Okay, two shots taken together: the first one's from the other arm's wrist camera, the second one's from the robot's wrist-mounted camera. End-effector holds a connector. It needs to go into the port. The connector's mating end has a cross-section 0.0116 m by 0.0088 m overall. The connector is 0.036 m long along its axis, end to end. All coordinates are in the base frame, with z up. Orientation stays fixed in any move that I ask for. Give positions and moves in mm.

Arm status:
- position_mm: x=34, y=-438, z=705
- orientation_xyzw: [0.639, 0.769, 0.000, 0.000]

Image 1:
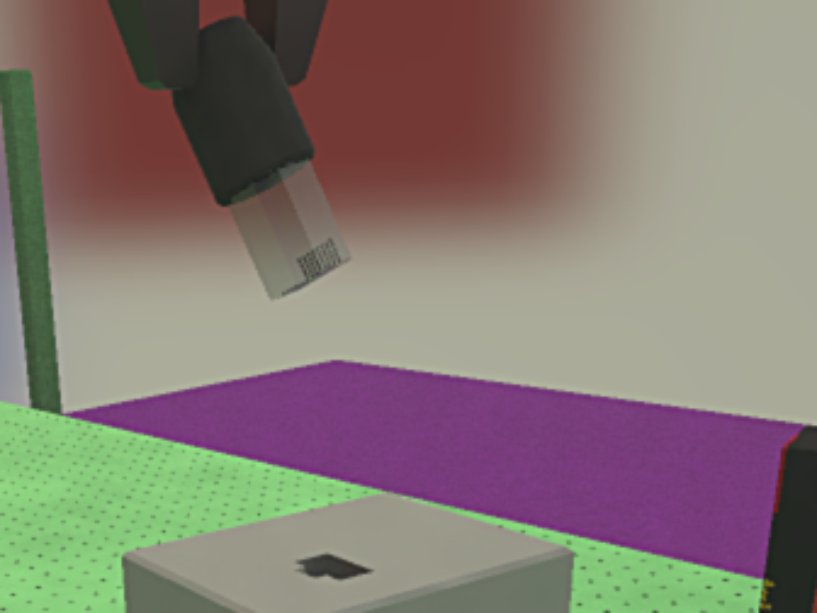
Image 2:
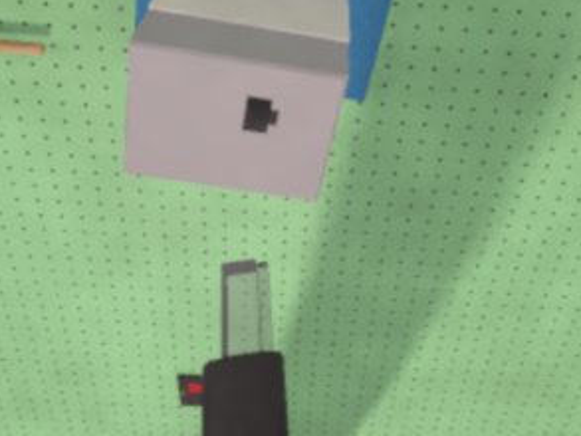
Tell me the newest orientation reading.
[0.639, 0.769, 0.000, 0.000]

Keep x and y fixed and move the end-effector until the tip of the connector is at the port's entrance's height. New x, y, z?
x=34, y=-438, z=662
